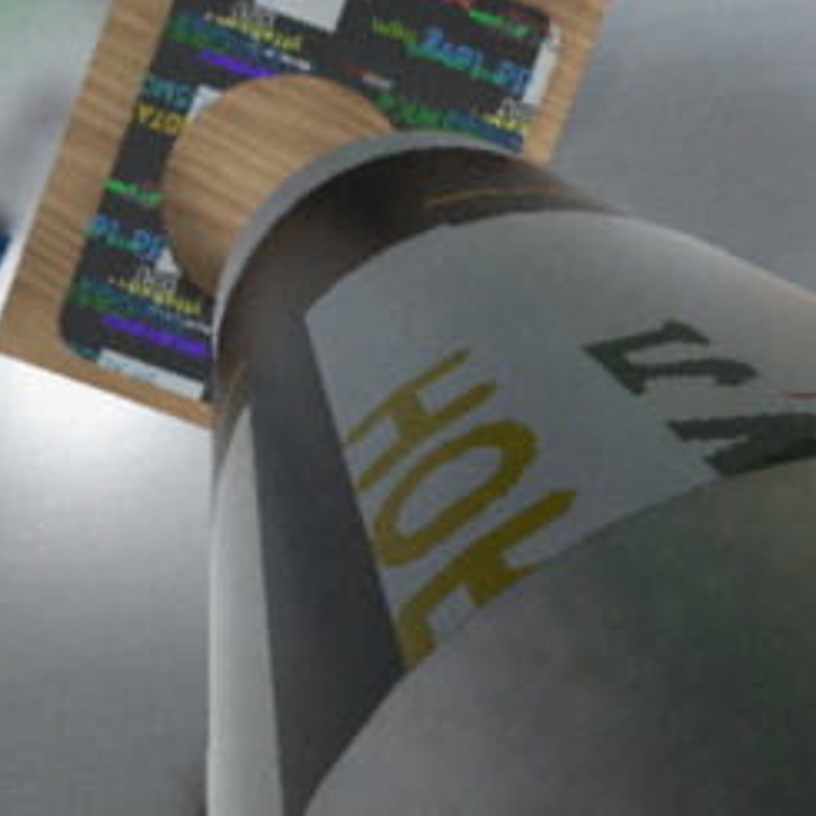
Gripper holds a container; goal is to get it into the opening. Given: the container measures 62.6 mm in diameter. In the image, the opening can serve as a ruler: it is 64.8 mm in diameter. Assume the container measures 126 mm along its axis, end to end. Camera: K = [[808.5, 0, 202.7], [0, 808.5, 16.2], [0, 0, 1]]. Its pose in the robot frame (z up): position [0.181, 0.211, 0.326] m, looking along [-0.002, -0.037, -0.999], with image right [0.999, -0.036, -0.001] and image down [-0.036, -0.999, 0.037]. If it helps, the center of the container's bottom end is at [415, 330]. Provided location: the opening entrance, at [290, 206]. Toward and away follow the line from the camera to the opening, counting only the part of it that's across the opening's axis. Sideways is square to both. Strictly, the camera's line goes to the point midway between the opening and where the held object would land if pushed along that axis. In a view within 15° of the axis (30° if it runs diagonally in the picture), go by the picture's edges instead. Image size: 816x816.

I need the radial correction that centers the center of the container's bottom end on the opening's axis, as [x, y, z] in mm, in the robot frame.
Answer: [-11.5, -0.6, 0.0]

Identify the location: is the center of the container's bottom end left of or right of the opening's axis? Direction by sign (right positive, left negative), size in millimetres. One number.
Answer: 10.6

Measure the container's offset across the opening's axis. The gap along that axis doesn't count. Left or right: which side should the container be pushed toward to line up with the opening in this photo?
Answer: left

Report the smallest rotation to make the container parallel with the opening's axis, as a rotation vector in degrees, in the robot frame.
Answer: [2, 1, 0]

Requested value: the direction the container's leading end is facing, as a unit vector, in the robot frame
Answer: [0.01, -0.03, -1.00]

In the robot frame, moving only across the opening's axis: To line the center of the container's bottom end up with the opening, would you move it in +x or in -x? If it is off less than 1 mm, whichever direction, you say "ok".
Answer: -x

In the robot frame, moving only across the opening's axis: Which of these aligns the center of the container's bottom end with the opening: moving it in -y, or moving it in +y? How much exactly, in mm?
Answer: -y, 0.6 mm

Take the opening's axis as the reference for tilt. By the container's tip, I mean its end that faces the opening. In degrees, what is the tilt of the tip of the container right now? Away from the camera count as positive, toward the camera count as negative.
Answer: +2°

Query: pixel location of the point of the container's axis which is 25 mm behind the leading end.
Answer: [465, 409]

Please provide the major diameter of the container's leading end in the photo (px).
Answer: 379 px

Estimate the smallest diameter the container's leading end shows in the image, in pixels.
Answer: 374 px

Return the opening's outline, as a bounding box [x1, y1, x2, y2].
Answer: [159, 75, 421, 335]

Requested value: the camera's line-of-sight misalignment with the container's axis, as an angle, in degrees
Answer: 25°

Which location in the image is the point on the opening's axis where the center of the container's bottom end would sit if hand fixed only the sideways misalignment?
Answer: [341, 336]

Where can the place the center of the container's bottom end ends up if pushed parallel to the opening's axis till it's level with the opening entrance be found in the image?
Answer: [336, 202]

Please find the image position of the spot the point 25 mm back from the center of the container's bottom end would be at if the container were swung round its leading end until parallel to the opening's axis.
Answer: [468, 415]

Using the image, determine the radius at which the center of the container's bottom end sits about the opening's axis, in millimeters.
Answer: 11.5 mm
